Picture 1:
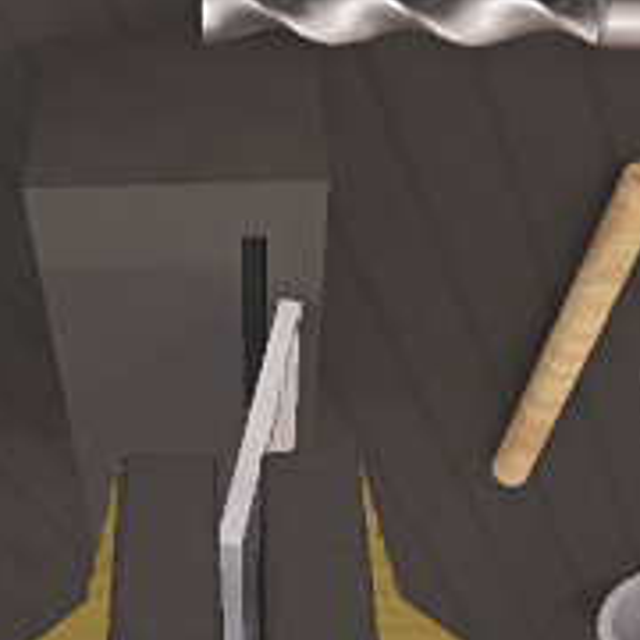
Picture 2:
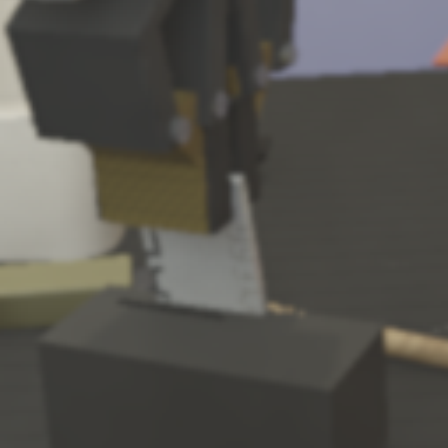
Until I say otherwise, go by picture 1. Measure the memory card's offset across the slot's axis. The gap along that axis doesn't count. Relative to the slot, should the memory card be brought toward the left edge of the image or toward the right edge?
It should be brought toward the left edge.
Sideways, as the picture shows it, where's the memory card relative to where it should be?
Too far right
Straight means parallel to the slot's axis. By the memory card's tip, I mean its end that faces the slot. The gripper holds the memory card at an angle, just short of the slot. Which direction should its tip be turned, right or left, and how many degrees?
Left, 12 degrees
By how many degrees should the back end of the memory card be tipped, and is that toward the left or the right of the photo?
12°, toward the right.
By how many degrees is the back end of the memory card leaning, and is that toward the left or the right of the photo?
12°, toward the left.
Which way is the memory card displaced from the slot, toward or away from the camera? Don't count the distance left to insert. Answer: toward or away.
away
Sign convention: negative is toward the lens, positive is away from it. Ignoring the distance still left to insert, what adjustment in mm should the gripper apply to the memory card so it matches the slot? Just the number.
-7.8
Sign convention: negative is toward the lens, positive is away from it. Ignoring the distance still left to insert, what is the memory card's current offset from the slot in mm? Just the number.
7.8
